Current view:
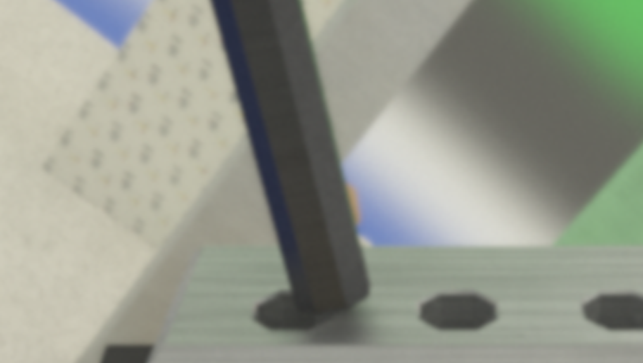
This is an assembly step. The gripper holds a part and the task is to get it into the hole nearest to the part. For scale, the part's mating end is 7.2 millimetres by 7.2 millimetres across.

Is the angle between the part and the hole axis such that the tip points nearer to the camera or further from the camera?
Nearer
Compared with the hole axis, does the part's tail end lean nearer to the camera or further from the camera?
Further
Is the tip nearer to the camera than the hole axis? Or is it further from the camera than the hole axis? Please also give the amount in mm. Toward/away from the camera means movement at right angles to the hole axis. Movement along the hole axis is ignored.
Nearer, 0.6 mm
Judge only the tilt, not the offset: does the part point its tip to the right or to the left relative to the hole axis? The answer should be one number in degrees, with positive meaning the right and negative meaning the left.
10
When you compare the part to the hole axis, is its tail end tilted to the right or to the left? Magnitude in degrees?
Left, 10°
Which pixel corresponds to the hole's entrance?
x=293, y=309
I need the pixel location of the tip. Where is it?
x=335, y=301
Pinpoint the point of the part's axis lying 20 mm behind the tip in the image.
x=279, y=88
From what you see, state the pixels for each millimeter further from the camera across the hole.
5.1
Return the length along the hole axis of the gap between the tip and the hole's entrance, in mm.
0.9 mm
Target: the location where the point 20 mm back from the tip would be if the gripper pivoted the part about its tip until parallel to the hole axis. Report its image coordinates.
x=320, y=93
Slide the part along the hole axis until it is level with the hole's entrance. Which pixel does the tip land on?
x=335, y=310
